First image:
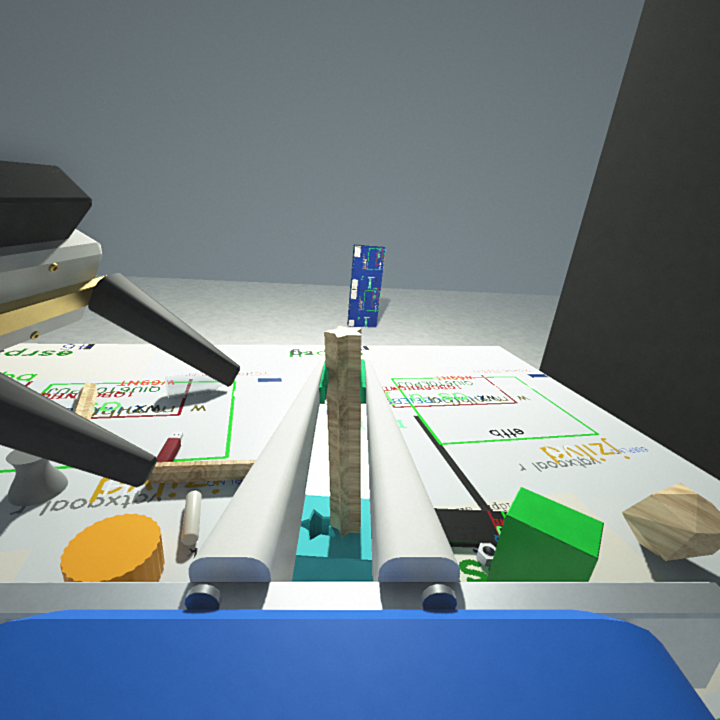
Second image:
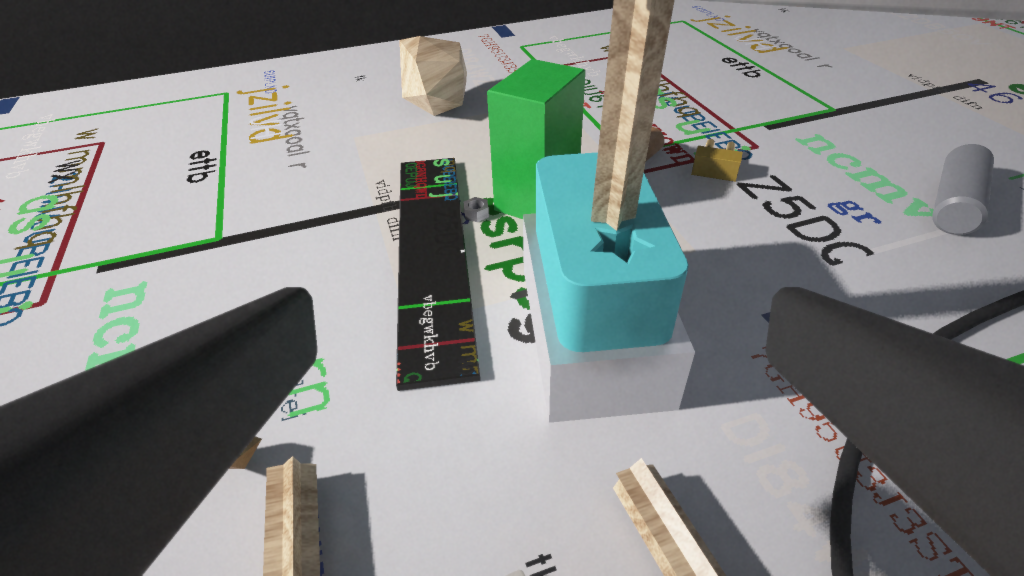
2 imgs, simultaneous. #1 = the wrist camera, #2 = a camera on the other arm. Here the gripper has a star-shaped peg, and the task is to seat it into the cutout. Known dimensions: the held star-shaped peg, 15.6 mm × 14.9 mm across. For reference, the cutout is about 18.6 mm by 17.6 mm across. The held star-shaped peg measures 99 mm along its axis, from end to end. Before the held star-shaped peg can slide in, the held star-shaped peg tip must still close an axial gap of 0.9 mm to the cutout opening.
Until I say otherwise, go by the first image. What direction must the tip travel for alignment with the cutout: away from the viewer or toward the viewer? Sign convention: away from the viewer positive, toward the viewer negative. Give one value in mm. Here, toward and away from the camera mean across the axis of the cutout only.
0.0
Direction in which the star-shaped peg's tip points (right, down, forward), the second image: [0.02, 0.67, 0.74]
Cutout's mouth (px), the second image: x=620, y=242
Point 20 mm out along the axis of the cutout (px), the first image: x=320, y=492
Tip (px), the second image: x=611, y=214
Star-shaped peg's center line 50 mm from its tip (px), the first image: x=346, y=438
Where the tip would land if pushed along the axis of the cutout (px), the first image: x=346, y=527
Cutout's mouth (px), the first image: x=318, y=524
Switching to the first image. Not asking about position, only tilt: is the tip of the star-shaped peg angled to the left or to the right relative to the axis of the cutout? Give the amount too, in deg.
Right, 5.2°
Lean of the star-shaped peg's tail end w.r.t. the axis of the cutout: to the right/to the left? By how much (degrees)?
Left, 5.2°
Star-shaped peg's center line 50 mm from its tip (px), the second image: x=630, y=80
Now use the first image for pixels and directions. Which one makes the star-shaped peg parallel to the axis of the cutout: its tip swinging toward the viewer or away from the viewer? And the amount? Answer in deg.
Away, 0.1°
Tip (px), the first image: x=347, y=525
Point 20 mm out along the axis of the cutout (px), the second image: x=626, y=190
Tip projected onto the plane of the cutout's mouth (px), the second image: x=611, y=217
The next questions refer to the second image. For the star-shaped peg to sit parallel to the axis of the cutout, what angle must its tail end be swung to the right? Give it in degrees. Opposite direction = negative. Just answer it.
-1.3
